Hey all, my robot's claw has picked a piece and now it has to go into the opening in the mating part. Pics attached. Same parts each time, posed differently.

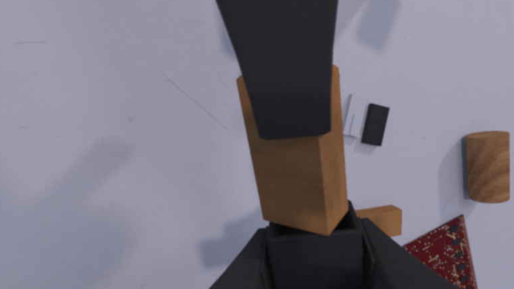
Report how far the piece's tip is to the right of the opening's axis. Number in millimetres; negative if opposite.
-2

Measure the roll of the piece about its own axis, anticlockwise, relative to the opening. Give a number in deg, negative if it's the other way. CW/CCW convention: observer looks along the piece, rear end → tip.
-32

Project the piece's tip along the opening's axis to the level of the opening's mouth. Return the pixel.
(306, 218)

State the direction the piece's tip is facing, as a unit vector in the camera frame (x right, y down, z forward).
[0.11, 0.93, 0.36]

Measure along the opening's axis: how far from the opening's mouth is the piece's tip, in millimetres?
0 mm

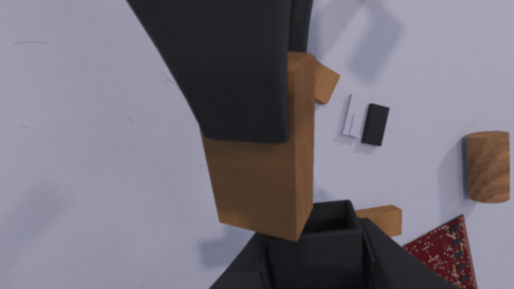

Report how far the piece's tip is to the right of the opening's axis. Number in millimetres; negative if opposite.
-12

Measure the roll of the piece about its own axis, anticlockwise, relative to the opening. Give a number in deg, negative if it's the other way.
-20

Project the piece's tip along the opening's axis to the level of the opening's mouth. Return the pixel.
(270, 232)

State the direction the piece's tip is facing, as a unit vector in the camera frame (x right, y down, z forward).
[-0.01, 0.86, 0.52]

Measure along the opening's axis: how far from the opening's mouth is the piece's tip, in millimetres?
5 mm

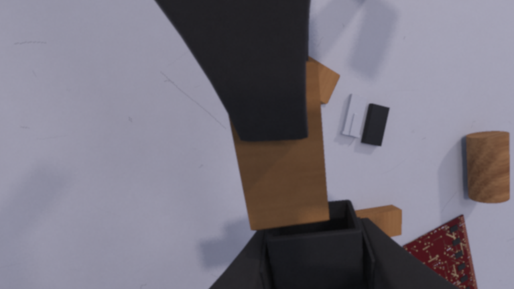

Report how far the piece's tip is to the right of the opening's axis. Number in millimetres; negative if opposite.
-7

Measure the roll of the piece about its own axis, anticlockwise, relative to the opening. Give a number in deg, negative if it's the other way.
4

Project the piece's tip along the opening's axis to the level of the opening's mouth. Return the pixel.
(290, 219)

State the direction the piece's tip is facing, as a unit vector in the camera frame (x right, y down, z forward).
[0.09, 0.93, 0.36]

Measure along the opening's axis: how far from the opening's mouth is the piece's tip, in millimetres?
2 mm

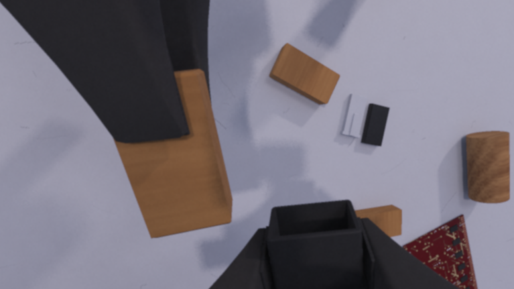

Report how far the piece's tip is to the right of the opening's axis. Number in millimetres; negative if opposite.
-33

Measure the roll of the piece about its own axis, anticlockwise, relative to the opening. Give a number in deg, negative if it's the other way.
10

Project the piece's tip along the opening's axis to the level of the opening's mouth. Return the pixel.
(198, 225)

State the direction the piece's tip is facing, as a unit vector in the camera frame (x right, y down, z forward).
[0.09, 0.92, 0.38]

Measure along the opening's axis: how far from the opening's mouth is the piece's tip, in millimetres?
2 mm

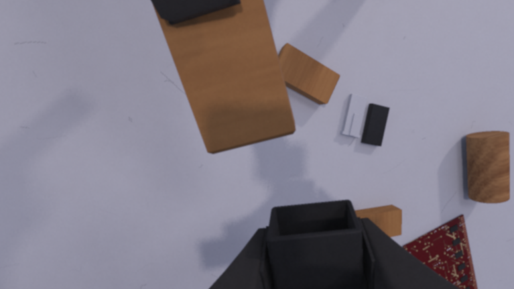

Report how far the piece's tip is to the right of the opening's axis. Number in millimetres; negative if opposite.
-13

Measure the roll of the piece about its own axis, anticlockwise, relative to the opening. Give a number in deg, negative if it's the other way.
2

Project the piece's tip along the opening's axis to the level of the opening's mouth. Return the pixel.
(270, 224)

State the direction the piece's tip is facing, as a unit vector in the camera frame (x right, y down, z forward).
[0.23, 0.92, 0.31]

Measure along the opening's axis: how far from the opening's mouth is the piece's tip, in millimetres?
26 mm

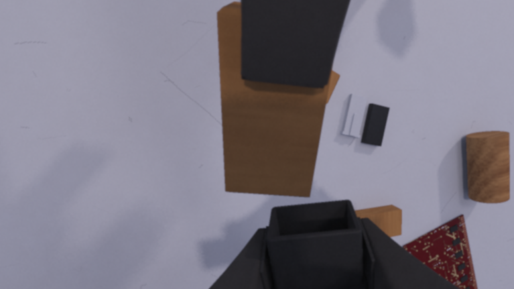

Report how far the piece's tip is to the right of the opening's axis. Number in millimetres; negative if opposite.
-11

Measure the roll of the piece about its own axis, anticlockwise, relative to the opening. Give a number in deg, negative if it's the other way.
1

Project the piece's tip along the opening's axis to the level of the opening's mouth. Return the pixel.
(276, 222)

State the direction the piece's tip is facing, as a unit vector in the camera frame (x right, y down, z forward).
[-0.13, 0.82, 0.55]

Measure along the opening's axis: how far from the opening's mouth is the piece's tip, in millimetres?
14 mm

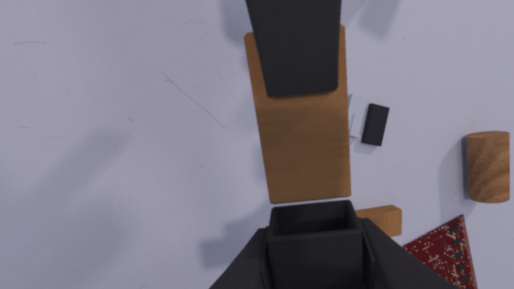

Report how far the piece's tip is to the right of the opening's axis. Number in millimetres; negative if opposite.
0

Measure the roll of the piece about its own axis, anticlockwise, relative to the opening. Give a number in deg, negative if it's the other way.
0

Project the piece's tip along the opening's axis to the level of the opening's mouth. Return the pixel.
(312, 217)

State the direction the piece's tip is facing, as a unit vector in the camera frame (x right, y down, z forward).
[0.09, 0.93, 0.36]

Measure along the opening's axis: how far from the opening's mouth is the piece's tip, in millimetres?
9 mm
